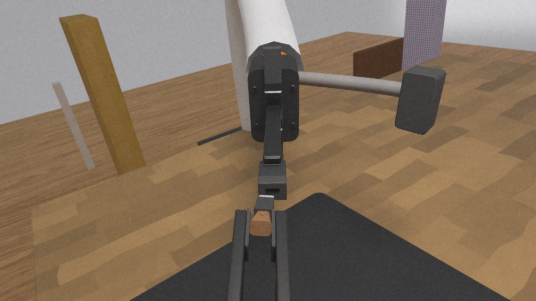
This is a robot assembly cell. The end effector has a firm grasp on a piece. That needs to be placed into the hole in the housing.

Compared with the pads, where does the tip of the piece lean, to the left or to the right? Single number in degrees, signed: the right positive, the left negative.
4
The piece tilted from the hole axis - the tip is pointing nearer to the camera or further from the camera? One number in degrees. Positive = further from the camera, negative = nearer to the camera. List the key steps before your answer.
If it were straight, the piece would be seen about 37° from end-on
It's seen about 20° from end-on
Its rear end leans 37 - 20 = 17° nearer to the camera, so its tip points further from the camera
Answer: 17
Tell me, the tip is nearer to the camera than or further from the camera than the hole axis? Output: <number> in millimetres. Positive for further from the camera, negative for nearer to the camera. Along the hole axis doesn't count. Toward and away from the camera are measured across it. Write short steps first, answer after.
Tip at x=266, y=198, hole at x=272, y=191
Gap along the axis ≈ 11.6 mm
Pushed straight in, it lands at x=267, y=185
Its miss has a component of 6.1 px nearer to the camera
Scale that way ≈ 1.49 px/mm
Offset = 6.1 / 1.49 = 4.1 mm
Answer: -4.1
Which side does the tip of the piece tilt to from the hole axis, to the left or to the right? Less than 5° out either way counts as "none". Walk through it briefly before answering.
Tip at x=266, y=198
30 mm back along its center line: x=261, y=222
If it were straight, that would be at x=264, y=240
The difference has a component of 3.6 px to the left
At about 2.3 px/mm, that's 3.6 / 2.3 = 1.6 mm
Its rear end leans asin(1.6 / 30) = 3° that way, so its tip points to the right
Answer: none
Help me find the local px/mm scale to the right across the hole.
1.8
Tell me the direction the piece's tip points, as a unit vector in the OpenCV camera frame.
[0.07, -0.20, 0.98]
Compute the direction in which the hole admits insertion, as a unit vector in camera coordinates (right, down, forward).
[0.02, -0.49, 0.87]
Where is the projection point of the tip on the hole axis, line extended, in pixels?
x=272, y=205
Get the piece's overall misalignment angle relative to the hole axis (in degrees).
18°
